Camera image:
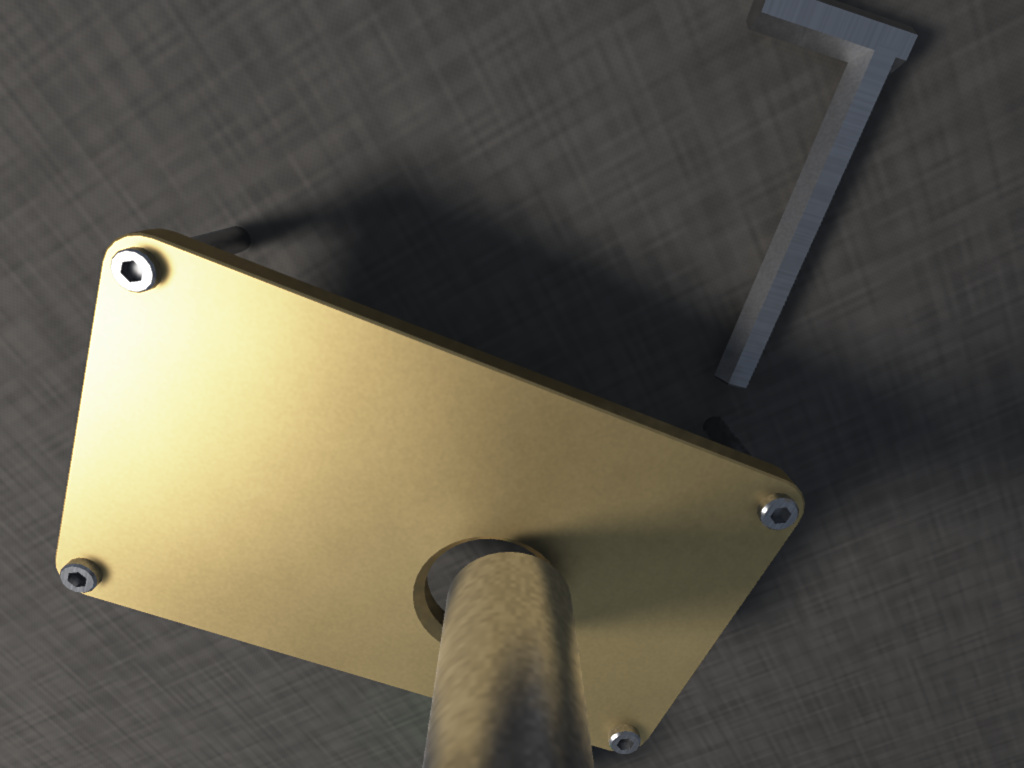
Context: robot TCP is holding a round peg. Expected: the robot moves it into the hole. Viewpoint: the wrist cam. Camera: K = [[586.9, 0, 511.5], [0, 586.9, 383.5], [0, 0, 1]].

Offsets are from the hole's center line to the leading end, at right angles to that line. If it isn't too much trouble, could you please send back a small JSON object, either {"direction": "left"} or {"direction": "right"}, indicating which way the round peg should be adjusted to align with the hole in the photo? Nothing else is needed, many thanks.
{"direction": "left"}
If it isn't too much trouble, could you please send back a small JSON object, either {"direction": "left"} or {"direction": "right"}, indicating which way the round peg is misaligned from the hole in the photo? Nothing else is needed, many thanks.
{"direction": "right"}
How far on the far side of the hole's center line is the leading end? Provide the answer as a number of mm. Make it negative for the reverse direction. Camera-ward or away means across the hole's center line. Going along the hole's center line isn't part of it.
-3.0
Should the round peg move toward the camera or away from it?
away
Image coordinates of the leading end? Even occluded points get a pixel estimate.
x=509, y=597
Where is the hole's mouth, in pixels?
x=488, y=599
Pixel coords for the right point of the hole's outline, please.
x=553, y=601
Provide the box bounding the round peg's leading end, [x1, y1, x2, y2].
[456, 553, 562, 638]
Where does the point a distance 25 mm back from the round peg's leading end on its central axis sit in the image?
x=508, y=723
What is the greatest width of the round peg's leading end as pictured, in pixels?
106 px
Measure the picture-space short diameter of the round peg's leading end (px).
84 px
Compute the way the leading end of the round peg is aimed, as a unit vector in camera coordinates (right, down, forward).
[0.00, -0.36, 0.93]
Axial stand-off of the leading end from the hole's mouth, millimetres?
2.8 mm
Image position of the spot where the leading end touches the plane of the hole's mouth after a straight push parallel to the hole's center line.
x=509, y=587
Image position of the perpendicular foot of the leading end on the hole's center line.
x=487, y=610
